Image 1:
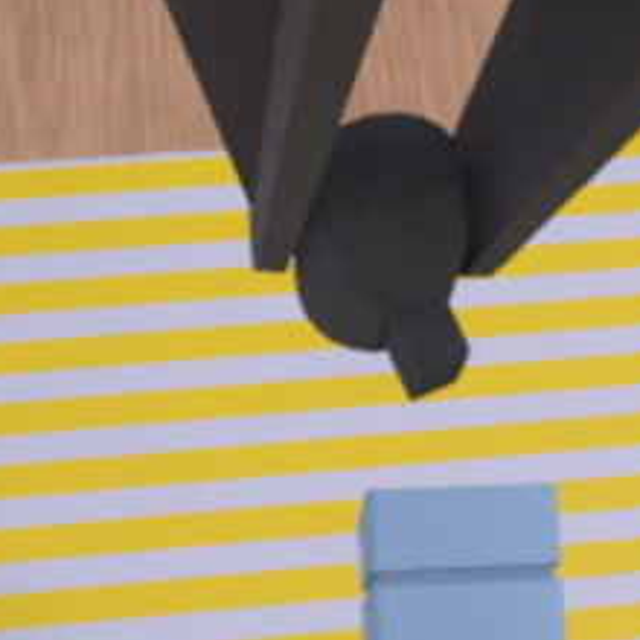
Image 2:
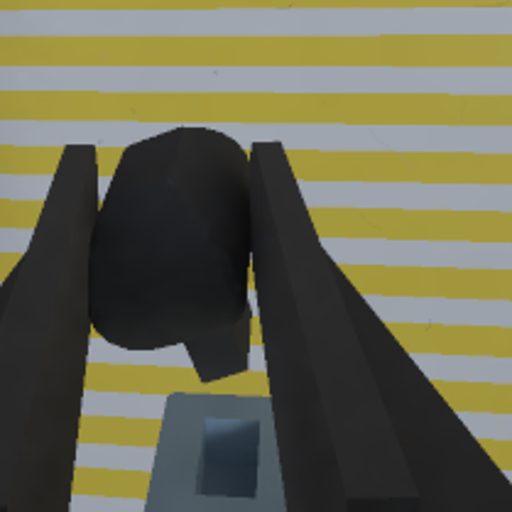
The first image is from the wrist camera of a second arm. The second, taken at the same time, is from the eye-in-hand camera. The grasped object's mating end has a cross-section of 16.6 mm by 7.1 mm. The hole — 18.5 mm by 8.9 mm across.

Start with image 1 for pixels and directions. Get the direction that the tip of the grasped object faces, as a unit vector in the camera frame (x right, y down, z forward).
[0.42, 0.91, -0.04]
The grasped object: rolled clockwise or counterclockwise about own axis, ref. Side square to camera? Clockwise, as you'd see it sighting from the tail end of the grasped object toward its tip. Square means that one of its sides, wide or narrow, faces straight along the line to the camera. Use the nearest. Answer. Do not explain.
counterclockwise
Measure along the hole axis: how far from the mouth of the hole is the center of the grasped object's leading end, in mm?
17.0 mm
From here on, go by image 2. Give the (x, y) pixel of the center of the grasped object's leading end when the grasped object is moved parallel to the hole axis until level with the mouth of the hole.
(229, 445)
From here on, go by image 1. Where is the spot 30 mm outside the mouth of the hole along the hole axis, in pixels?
(437, 275)
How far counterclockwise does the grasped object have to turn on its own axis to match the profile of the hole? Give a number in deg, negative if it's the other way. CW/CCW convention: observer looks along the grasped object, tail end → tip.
-0.1
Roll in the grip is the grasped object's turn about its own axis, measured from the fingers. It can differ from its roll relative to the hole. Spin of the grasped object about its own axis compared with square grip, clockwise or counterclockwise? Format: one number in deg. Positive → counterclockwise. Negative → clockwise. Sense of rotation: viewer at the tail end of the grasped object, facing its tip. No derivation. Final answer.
-6.9
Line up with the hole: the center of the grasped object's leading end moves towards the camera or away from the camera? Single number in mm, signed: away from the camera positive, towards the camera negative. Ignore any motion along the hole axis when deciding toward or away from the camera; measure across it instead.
-2.4
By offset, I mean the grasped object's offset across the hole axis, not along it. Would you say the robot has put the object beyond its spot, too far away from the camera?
Yes
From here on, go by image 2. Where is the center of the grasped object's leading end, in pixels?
(229, 347)
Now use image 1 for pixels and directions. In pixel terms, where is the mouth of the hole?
(449, 505)
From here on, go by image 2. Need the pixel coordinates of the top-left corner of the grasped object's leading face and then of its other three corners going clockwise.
(212, 325), (252, 313), (248, 370), (204, 384)
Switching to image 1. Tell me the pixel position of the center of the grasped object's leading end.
(439, 378)
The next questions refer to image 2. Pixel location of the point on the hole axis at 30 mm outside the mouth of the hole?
(229, 275)
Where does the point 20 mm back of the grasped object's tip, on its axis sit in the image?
(177, 231)
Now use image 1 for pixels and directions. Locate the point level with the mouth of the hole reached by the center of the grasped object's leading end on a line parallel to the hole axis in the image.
(446, 508)
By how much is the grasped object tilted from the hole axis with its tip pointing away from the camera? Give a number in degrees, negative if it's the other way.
3.1
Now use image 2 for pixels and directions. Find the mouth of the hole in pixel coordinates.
(228, 455)
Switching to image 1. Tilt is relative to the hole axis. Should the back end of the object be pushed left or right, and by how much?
Right, 21.8°
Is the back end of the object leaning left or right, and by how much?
Left, 21.8°
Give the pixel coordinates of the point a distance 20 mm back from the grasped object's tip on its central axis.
(375, 239)
